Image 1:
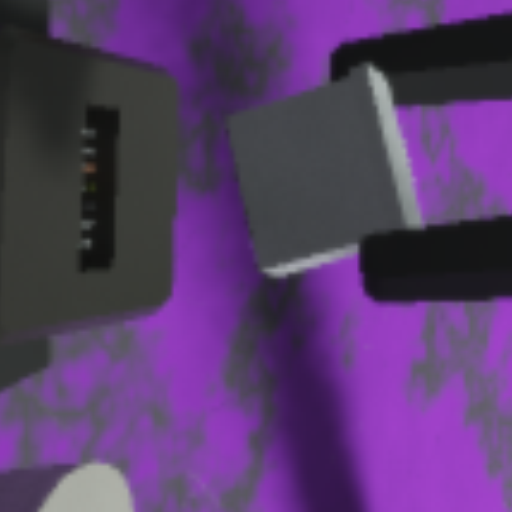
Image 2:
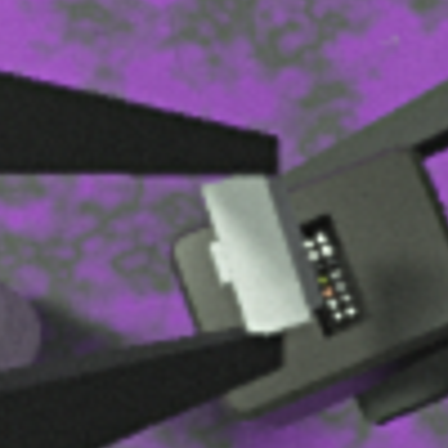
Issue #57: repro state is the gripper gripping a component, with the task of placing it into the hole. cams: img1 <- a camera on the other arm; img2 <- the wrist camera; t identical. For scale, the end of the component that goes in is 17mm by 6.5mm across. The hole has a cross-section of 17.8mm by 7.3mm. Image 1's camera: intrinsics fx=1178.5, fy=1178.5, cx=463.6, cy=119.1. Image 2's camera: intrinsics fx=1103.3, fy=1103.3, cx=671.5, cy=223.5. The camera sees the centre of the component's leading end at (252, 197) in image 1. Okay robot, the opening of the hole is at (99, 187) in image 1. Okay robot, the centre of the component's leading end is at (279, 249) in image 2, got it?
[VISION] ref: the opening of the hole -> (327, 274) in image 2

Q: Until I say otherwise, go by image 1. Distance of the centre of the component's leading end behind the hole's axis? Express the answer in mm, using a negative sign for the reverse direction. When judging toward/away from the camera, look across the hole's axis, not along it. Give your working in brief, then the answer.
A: Image 1: leading end at (252, 197), hole at (99, 187)
Image 2: leading end at (279, 249), hole at (327, 274)
Let g be the gap along the axis, d the offset away from image 1's camera, and s the offset downward in image 1
s ≈ 0.8 mm
In image 1 it looks 15.6 mm out along the axis: 0.88 g + 0.48 d = 15.6
In image 2 it looks 1.6 mm across the axis (down is positive): 0.91 d - 0.41 s = 1.6
Solving: g = 16.6 mm, d = 2.1 mm
Answer: 2.1

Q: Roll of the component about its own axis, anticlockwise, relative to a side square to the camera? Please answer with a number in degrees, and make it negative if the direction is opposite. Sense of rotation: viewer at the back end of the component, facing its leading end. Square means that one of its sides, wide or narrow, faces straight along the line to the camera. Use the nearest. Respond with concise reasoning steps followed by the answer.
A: Across its leading end, its midline runs from (235, 122) to (268, 274)
Square to the camera, that would run from (228, 121) to (275, 273)
So it's rolled about 13° clockwise
Answer: -13

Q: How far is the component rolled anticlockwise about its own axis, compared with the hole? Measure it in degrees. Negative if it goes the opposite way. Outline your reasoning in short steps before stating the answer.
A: Across its leading end, its midline runs from (235, 122) to (268, 274)
Matched to the hole, that would run from (232, 121) to (271, 274)
So it's rolled about 6° clockwise
Answer: -6

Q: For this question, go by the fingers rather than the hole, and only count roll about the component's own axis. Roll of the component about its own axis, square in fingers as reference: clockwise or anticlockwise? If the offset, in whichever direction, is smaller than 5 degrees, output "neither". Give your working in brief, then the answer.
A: Across its leading end, its midline runs from (235, 122) to (268, 274)
Square in the fingers, that would run from (245, 129) to (259, 270)
So it's rolled about 16° anticlockwise
Answer: anticlockwise

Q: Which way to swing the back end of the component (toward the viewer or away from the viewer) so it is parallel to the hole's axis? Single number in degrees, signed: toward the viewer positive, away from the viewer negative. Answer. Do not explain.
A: 0
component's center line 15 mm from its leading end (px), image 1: (382, 157)
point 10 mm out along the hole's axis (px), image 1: (186, 189)
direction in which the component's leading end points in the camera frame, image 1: [-0.94, 0.29, 0.17]
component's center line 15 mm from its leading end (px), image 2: (259, 253)
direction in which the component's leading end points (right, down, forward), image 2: [-0.19, -0.01, 0.98]
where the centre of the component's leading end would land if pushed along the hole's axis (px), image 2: (311, 276)
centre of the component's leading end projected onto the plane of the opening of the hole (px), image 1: (109, 194)
